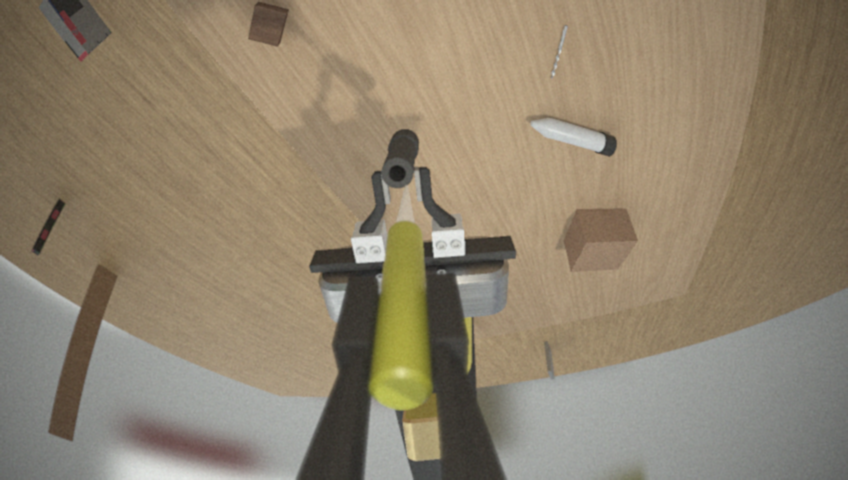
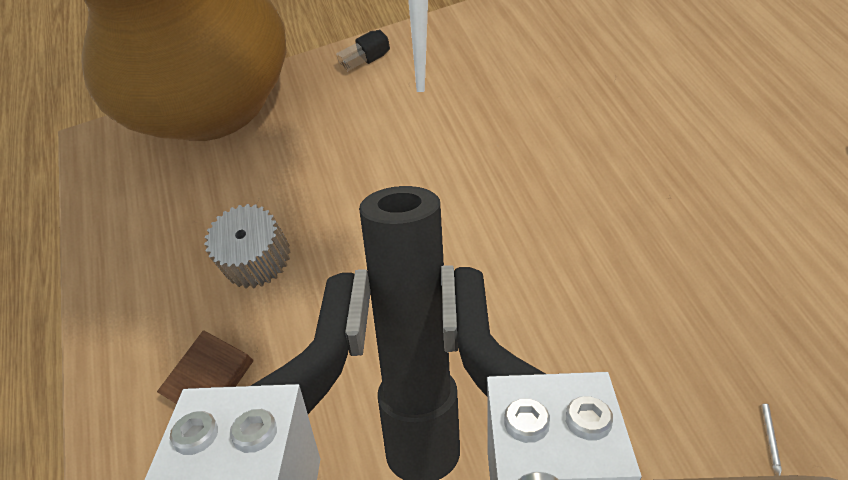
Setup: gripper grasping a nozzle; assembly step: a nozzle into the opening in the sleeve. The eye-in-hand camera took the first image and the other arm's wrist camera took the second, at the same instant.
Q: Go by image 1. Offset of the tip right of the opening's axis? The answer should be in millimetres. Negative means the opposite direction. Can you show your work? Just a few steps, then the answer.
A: Tip at (406, 187), opening at (397, 173)
Gap along the axis ≈ 21.0 mm
Pushed straight in, it lands at (408, 172)
Its miss has a component of 11.0 px right
Scale that way ≈ 2.13 px/mm
Offset = 11.0 / 2.13 = 5.2 mm
Answer: 5.2
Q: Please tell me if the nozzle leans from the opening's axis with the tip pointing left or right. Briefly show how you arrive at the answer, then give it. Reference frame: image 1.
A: Tip at (406, 187)
50 mm back along its center line: (404, 239)
If it were straight, that would be at (398, 242)
The difference has a component of 5.7 px right
At about 3.38 px/mm, that's 5.7 / 3.38 = 1.7 mm
Its rear end leans asin(1.7 / 50) = 2° that way, so its tip points left
Answer: left
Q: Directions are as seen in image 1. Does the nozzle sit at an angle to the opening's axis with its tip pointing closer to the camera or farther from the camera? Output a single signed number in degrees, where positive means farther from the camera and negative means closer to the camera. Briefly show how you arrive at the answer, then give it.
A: If it were straight, the nozzle would be seen about 19° from end-on
It's seen about 18° from end-on
Its rear end leans 19 - 18 = 1° closer to the camera, so its tip points farther from the camera
Answer: 1
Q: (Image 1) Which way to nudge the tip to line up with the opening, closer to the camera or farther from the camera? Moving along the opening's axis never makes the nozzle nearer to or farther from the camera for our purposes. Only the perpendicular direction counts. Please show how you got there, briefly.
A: Image 1: tip at (406, 187), opening at (397, 173)
Image 2: tip at (420, 91), opening at (399, 202)
Let g be the gap along the axis, d the offset away from image 1's camera, and s the offset to the right in image 1
s ≈ 5.2 mm
In image 1 it looks 4.6 mm out along the axis: 0.3 g + 0.95 d - 0.05 s = 4.6
In image 2 it looks 18.6 mm out along the axis: 0.9 g - 0.41 d - 0.17 s = 18.6
Solving: g = 21.0 mm, d = -1.5 mm
Answer: farther
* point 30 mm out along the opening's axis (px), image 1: (391, 195)
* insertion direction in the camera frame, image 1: [0.02, -0.45, 0.89]
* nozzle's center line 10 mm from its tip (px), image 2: (419, 30)
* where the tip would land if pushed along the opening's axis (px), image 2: (428, 200)
